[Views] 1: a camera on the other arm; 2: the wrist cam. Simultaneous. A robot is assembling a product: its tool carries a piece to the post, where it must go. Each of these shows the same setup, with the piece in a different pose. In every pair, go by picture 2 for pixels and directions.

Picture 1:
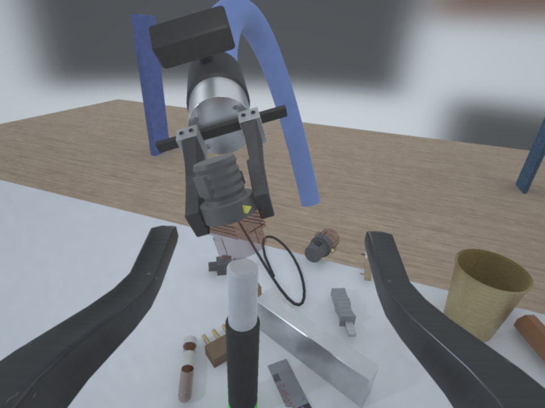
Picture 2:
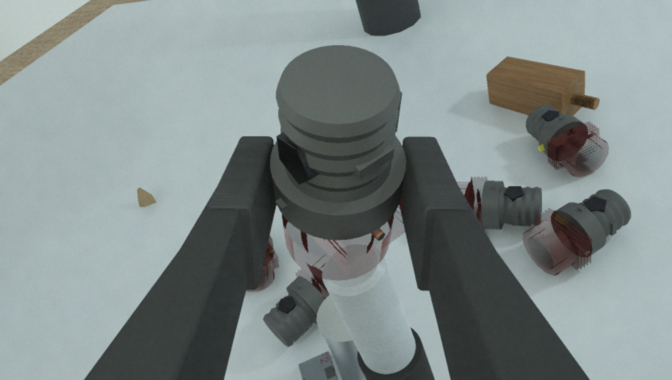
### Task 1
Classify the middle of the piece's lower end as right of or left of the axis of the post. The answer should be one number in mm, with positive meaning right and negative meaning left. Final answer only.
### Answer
-0.1
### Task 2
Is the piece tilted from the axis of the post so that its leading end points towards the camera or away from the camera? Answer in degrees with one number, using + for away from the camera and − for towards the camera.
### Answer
16
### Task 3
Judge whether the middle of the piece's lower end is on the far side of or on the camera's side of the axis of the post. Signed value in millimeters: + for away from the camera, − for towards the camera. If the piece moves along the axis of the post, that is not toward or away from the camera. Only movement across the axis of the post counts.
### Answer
0.2
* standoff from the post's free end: 15.0 mm

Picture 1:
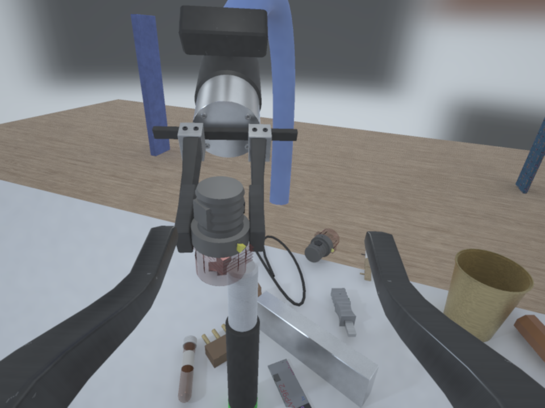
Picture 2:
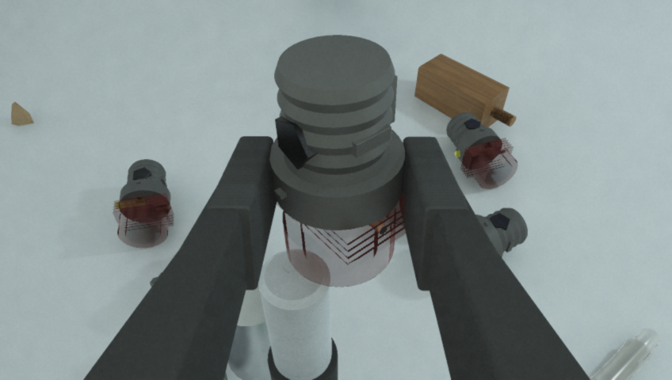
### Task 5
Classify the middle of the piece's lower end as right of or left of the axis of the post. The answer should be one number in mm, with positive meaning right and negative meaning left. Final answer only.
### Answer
13.9
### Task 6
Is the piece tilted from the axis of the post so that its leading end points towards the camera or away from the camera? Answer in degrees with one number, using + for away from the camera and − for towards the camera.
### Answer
-5
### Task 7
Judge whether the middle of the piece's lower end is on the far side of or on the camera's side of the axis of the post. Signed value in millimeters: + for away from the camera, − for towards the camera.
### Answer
6.5
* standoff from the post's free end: 4.8 mm

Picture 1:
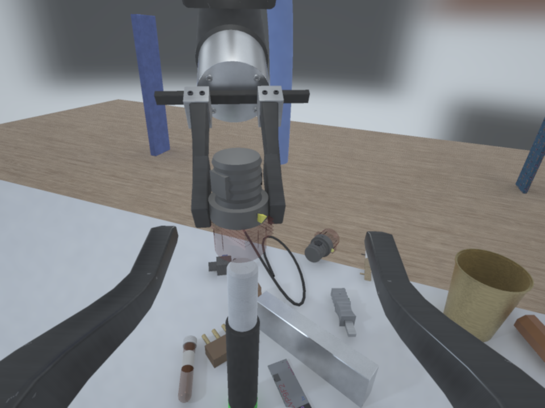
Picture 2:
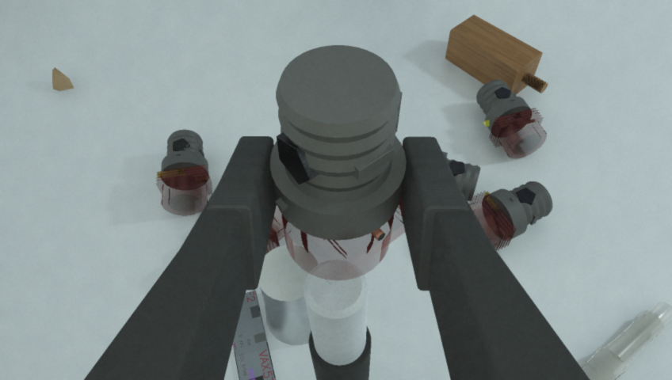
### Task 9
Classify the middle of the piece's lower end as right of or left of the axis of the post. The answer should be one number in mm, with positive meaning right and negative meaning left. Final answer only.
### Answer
1.8
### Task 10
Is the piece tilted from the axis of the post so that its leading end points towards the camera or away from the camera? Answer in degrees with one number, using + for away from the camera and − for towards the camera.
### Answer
-2
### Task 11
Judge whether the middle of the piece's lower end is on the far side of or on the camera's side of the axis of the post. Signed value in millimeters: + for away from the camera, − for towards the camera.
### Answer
7.1
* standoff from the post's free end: 21.2 mm
